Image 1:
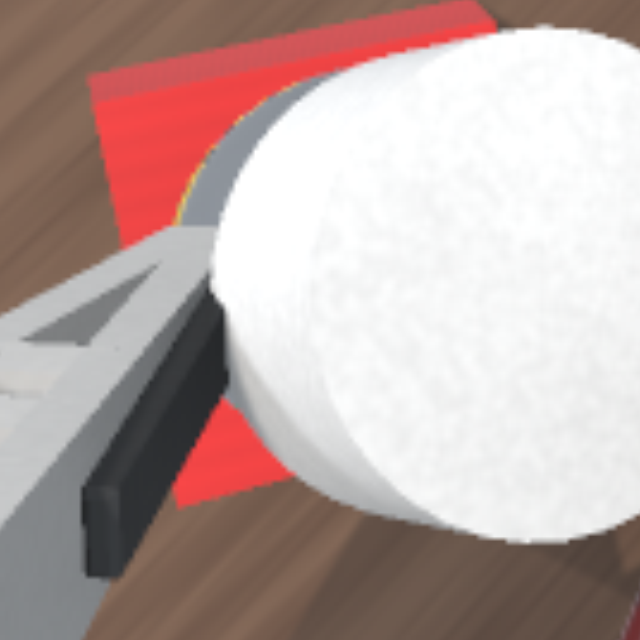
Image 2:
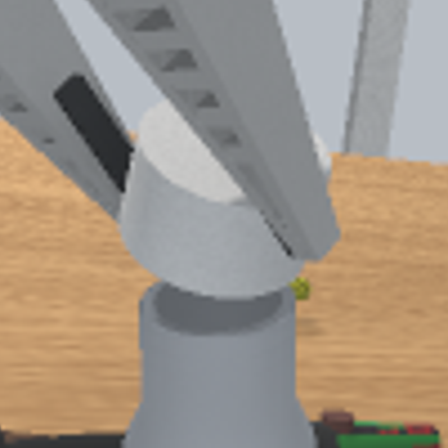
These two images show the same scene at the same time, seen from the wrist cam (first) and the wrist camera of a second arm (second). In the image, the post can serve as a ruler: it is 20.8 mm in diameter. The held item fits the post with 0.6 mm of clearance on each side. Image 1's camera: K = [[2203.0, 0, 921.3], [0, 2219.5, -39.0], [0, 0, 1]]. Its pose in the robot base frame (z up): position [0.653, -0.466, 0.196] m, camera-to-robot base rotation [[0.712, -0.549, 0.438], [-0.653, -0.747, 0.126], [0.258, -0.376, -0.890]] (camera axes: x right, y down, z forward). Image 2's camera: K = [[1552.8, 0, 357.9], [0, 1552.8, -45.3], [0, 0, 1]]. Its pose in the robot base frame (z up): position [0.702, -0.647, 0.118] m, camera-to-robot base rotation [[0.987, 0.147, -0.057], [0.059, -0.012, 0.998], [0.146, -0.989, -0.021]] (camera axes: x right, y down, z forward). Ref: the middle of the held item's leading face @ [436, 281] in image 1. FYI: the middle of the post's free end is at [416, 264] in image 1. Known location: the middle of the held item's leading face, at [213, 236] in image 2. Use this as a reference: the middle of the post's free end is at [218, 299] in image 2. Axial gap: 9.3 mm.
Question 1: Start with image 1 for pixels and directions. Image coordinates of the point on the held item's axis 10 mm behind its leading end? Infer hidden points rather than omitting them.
[518, 280]
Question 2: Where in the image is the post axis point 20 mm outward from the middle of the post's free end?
[462, 270]
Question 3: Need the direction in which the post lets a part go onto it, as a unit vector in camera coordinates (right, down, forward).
[-0.33, 0.11, 0.94]
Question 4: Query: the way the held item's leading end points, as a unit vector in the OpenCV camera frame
[-0.59, 0.12, 0.80]
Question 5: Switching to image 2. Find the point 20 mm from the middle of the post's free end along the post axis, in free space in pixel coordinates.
[216, 158]
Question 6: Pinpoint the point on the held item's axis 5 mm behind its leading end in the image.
[221, 205]
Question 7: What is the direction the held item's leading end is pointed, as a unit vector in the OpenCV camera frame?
[-0.24, 0.87, 0.43]
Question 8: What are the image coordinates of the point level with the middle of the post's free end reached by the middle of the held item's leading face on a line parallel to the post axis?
[214, 301]
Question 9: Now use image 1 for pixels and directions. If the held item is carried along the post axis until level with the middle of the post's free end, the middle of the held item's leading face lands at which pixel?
[416, 277]
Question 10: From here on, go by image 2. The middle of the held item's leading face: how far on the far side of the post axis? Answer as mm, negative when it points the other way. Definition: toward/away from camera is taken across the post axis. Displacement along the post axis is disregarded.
-1
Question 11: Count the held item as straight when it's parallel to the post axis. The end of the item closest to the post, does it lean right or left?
It leans left.
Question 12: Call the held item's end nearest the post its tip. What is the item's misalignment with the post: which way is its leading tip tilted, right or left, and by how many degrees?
Left, 12 degrees
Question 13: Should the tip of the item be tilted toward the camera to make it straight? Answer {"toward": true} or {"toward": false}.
{"toward": true}
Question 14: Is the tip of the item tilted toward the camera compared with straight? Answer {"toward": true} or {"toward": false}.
{"toward": false}
